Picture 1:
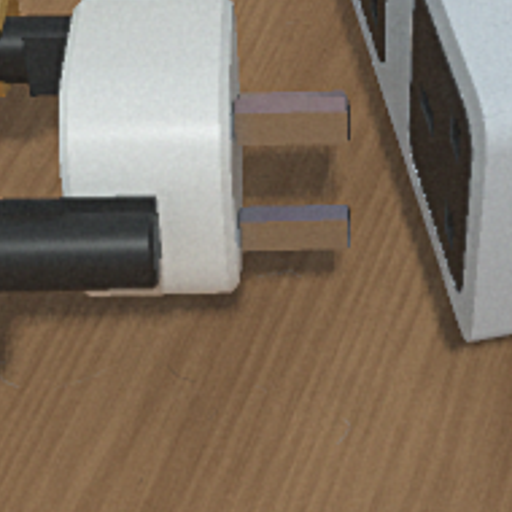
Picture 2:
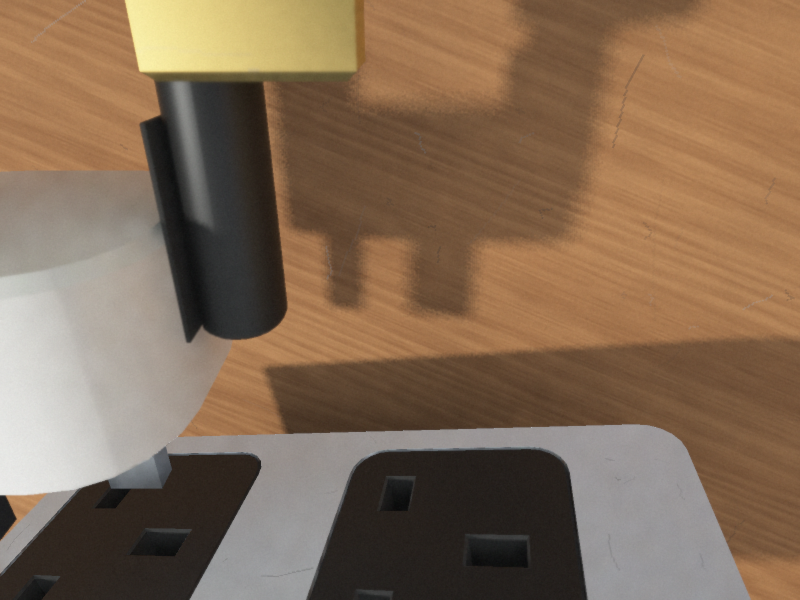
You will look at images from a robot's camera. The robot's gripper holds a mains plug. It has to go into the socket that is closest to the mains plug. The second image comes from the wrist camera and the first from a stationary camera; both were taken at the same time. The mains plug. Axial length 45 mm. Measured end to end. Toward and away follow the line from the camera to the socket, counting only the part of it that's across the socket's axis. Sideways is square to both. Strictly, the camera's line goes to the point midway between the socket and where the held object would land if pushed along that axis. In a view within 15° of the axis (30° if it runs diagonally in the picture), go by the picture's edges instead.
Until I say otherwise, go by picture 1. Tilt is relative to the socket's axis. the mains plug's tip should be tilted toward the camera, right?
no
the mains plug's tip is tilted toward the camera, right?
yes
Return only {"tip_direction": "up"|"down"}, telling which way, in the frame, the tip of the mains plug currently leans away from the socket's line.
{"tip_direction": "down"}
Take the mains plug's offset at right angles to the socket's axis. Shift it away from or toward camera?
Toward
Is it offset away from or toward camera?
Away
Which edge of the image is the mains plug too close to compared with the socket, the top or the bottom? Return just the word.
top
